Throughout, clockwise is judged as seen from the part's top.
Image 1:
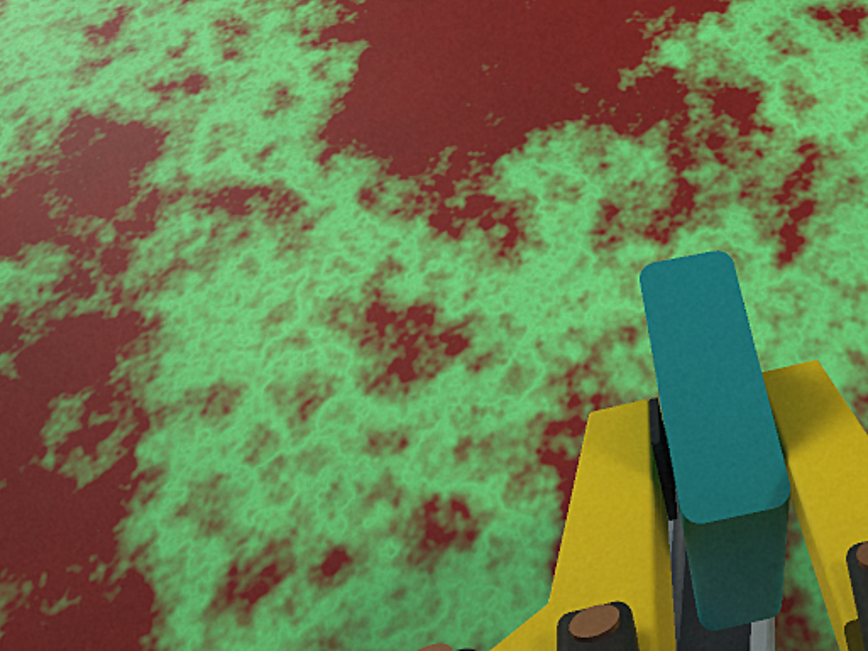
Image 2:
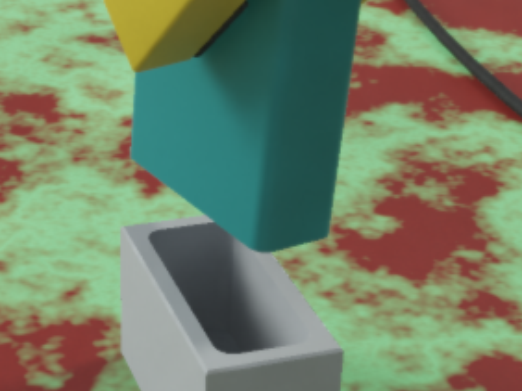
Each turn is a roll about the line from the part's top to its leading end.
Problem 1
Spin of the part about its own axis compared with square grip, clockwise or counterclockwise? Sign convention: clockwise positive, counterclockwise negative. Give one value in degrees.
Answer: 0
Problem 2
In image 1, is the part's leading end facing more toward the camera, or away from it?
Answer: away
